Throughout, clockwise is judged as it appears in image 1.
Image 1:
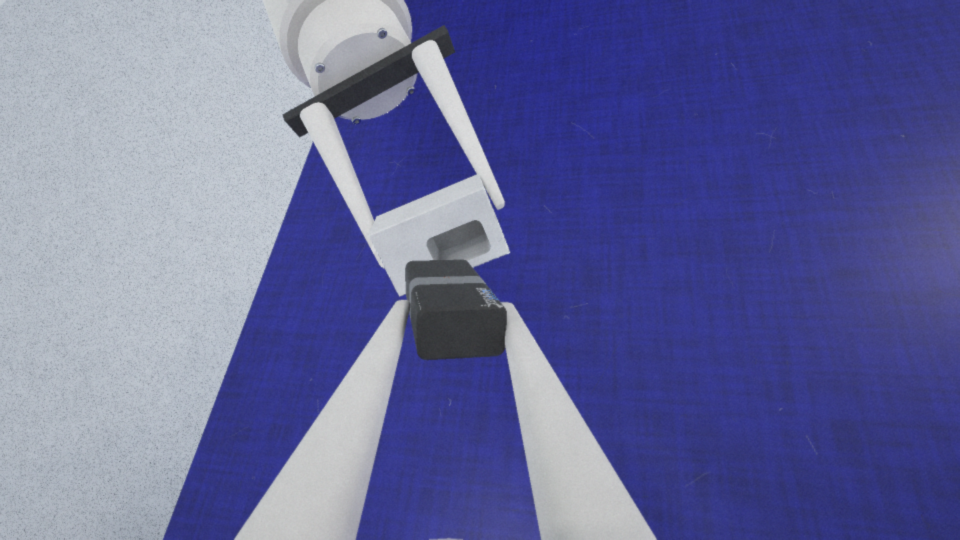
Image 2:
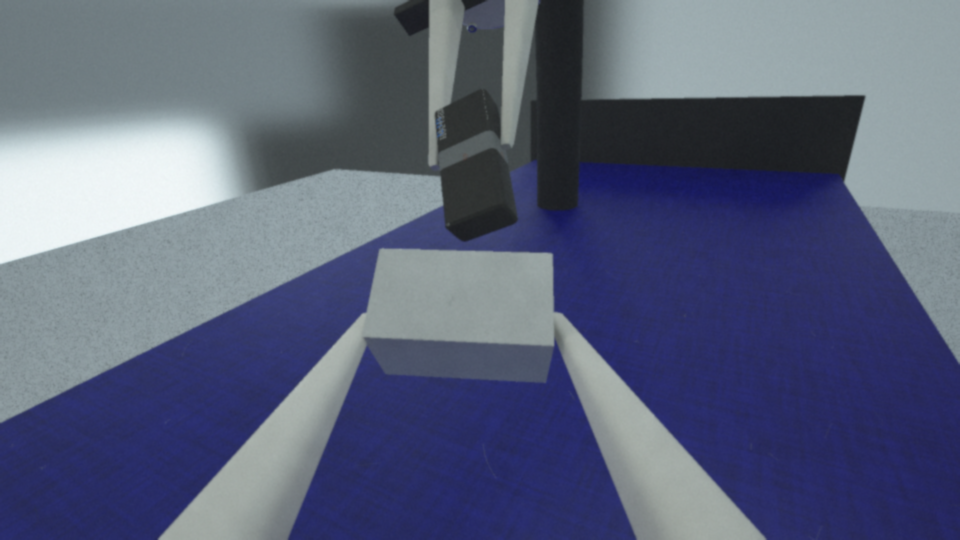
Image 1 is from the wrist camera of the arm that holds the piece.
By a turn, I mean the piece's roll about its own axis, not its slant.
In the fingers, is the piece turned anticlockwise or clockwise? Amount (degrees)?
1° anticlockwise

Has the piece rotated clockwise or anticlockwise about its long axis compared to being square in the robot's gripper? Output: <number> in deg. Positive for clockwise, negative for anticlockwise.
-1
